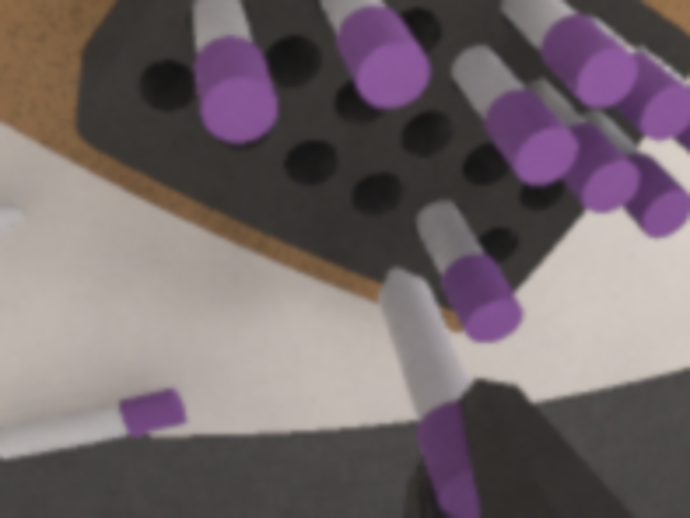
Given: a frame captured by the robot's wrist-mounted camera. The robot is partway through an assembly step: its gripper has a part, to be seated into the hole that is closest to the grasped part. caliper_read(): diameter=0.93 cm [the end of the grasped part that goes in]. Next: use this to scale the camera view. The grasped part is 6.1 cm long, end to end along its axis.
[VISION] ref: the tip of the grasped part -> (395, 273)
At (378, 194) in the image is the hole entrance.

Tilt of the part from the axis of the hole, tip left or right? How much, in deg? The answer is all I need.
2° right
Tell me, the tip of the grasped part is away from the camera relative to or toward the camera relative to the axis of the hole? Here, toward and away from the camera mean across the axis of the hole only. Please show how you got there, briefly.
Tip at (395, 273), hole at (378, 194)
Gap along the axis ≈ 20.0 mm
Pushed straight in, it lands at (370, 215)
Its miss has a component of 16.2 px away from the camera
Scale that way ≈ 3.72 px/mm
Offset = 16.2 / 3.72 = 4.4 mm
=> Away
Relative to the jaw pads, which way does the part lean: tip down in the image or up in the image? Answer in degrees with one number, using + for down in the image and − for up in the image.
6
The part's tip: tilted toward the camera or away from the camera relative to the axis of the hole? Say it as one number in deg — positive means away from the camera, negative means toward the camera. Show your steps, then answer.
Tip at (395, 273)
50 mm back along its center line: (460, 442)
If it were straight, that would be at (483, 463)
The difference has a component of 25.7 px toward the camera
At about 3.68 px/mm, that's 25.7 / 3.68 = 7.0 mm
Its rear end leans asin(7.0 / 50) = 8° that way, so its tip points away from the camera
=> 8
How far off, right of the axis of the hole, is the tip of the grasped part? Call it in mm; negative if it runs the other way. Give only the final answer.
-3.2
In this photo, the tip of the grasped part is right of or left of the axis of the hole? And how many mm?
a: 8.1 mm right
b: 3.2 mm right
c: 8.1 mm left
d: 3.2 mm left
d
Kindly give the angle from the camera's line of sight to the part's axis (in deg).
34
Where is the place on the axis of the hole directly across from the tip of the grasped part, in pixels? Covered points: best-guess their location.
(404, 251)
